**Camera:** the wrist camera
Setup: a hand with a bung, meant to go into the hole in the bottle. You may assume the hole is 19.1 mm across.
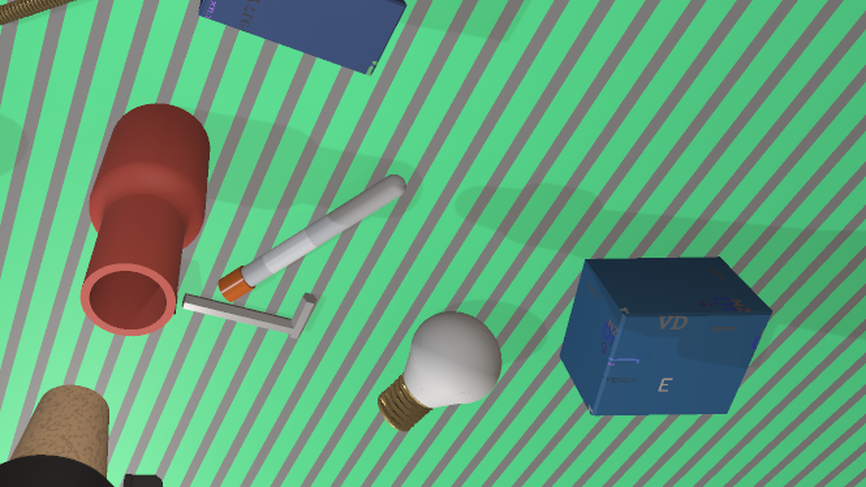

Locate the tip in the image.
[74, 409]
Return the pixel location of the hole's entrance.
[128, 301]
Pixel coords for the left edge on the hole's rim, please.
[89, 293]
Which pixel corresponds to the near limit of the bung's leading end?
[79, 385]
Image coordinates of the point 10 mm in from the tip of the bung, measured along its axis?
[62, 454]
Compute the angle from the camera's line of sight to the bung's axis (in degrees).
52
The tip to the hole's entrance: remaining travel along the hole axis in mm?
33.5 mm
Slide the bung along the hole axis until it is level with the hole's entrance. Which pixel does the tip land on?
[104, 293]
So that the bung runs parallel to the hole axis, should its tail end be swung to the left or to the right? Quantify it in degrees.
0°
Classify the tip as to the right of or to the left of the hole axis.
Left
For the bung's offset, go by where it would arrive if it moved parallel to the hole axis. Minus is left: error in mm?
-6.1 mm
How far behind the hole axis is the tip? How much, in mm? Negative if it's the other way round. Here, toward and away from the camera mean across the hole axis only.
-0.8
